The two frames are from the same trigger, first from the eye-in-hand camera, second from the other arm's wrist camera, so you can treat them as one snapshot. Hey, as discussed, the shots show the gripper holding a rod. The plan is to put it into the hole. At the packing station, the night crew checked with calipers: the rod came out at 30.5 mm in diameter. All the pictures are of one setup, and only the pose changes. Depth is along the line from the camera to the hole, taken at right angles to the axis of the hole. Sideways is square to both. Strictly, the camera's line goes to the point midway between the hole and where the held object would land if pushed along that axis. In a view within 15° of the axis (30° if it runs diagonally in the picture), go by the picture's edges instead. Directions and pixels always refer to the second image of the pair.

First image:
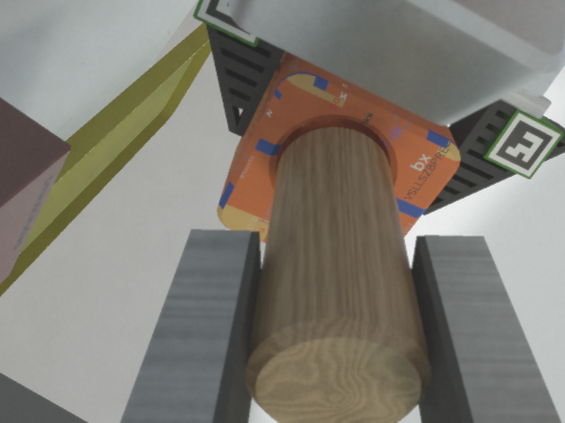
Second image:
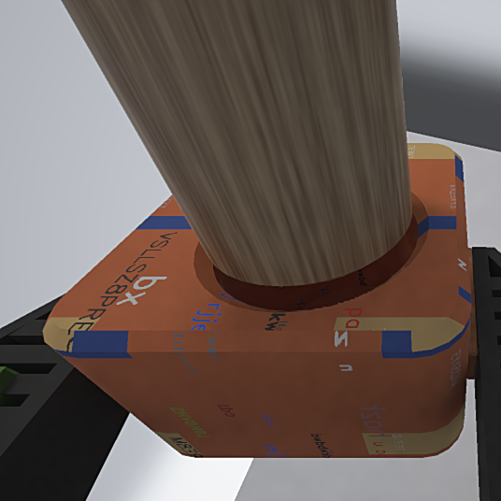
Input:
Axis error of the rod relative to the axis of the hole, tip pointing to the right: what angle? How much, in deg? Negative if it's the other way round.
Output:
0.0

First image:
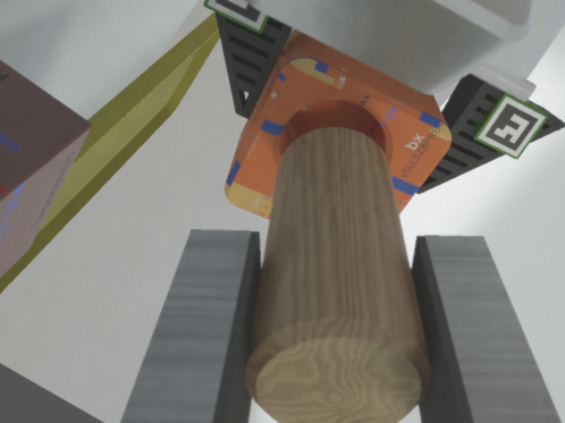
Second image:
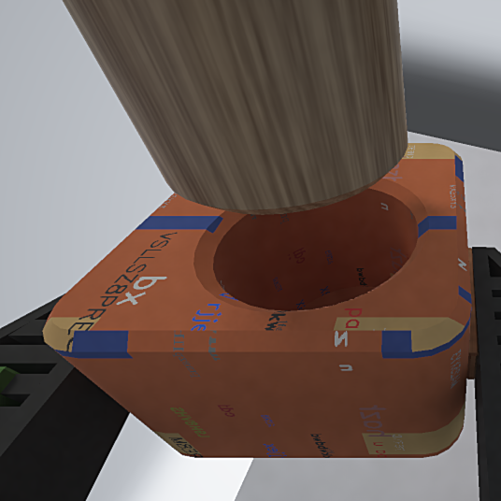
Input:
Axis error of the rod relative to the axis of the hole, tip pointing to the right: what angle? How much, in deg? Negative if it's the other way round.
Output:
0.0

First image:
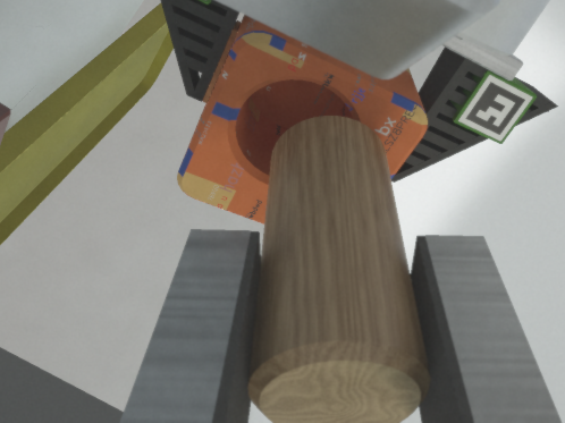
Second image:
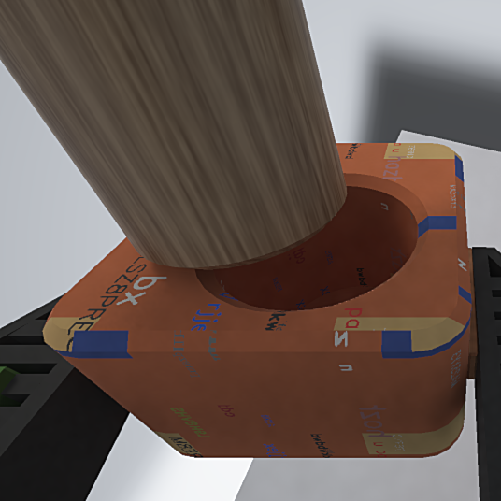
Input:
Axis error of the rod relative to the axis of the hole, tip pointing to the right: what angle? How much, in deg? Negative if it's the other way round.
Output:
0.7

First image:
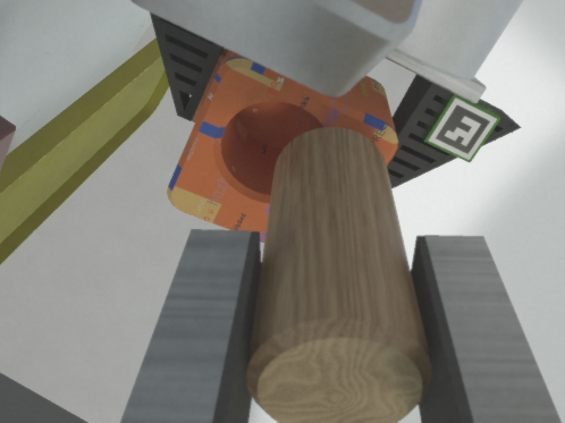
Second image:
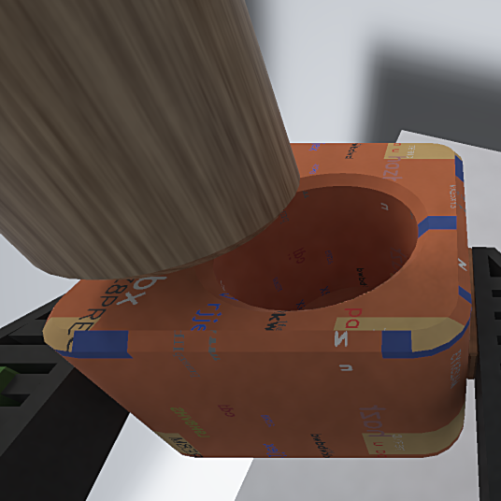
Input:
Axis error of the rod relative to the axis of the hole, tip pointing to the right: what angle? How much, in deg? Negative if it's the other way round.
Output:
0.9

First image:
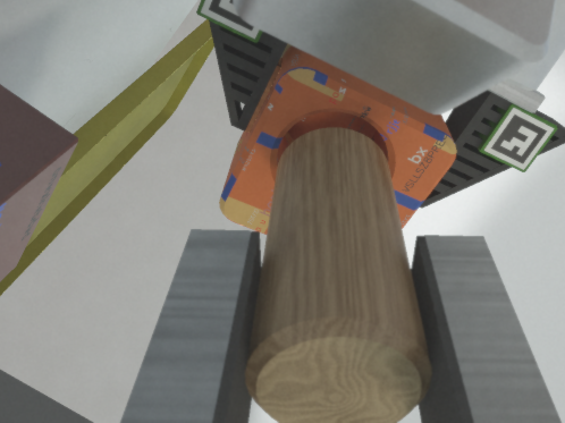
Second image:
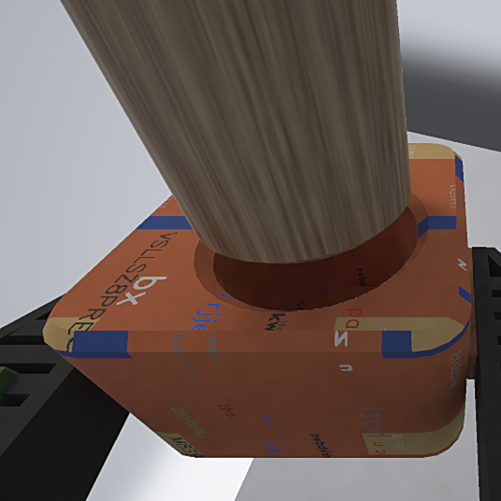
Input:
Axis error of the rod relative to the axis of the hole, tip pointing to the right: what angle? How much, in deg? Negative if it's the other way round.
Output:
0.2
